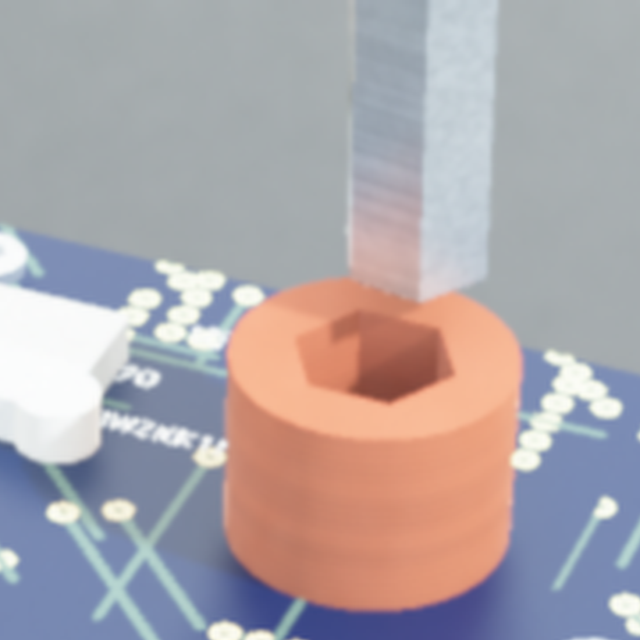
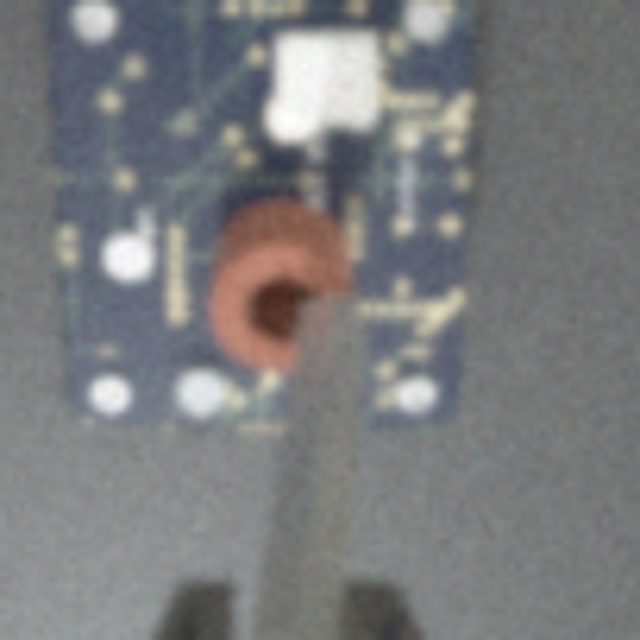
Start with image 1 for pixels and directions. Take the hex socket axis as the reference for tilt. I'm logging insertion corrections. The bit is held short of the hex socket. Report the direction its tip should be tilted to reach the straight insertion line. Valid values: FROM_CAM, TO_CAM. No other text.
TO_CAM
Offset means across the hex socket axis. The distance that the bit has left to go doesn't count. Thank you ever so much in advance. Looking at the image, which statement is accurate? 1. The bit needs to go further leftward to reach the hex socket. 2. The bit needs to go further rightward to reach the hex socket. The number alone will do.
1
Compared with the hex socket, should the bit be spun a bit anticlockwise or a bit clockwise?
anticlockwise
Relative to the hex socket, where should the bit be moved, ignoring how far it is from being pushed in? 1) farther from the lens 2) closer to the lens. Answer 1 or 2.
2
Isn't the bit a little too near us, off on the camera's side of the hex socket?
No
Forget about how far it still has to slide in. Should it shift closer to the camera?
Yes
